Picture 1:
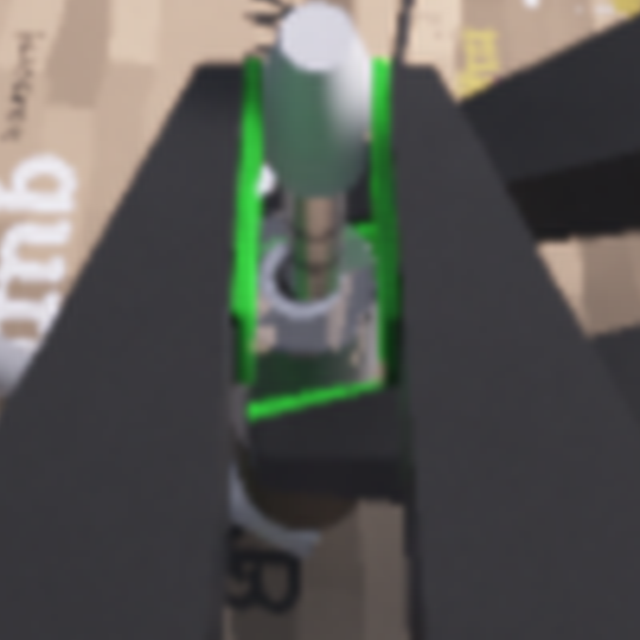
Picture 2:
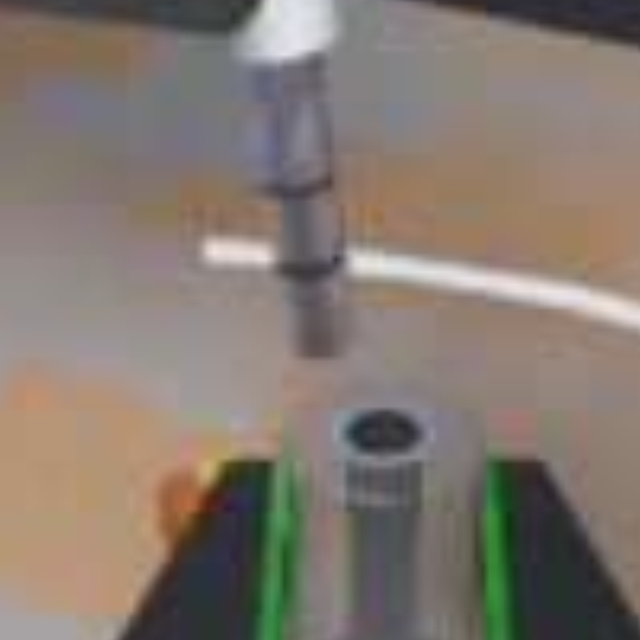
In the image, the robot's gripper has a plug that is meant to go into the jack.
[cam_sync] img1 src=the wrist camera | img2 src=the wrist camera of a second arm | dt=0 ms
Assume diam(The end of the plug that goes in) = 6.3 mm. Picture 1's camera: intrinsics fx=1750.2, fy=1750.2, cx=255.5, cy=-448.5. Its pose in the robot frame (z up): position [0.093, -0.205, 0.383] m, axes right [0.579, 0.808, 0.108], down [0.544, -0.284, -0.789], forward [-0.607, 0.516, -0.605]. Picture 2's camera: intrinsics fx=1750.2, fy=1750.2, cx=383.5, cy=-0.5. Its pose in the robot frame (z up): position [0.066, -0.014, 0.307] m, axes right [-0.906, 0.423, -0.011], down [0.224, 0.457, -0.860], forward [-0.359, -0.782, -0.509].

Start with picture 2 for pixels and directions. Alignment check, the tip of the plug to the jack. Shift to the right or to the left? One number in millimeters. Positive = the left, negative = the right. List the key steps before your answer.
Tip at [322, 346], jack at [383, 432]
Gap along the axis ≈ 9.4 mm
Pushed straight in, it lands at [324, 434]
Its miss has a component of 59.9 px to the left
Scale that way ≈ 11.13 px/mm
Offset = 59.9 / 11.13 = 5.4 mm
Answer: -5.4

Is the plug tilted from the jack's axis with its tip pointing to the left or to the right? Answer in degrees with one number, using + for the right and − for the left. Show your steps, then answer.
Tip at [322, 346]
30 mm back along its center line: [278, 34]
If it were straight, that would be at [317, 35]
The difference has a component of 39.4 px to the left
At about 12.34 px/mm, that's 39.4 / 12.34 = 3.2 mm
Its tail end leans asin(3.2 / 30) = 6° that way, so its tip points to the right
Answer: 6

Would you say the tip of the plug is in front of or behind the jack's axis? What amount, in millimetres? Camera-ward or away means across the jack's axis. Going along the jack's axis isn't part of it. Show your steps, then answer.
Picture 2: tip at [322, 346], jack at [383, 432]
Picture 1: tip at [313, 277], jack at [302, 277]
Let g be the gap along the axis, d the offset away from picture 2's camera, and s the offset to the right in picture 2
s ≈ -5.4 mm
In picture 2 it looks 7.3 mm out along the axis: 0.8 g + 0.6 d + 0.01 s = 7.3
In picture 1 it looks 1.3 mm across the axis (right is positive): -0.98 d - 0.22 s = 1.3
Solving: g = 9.3 mm, d = -0.1 mm
Answer: 0.1 mm in front
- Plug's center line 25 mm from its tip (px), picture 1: [315, 172]
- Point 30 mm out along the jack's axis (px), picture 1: [300, 127]
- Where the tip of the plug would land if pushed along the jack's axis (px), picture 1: [314, 320]

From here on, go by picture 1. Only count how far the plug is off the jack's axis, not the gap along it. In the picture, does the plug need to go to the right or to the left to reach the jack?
It needs to go to the left.
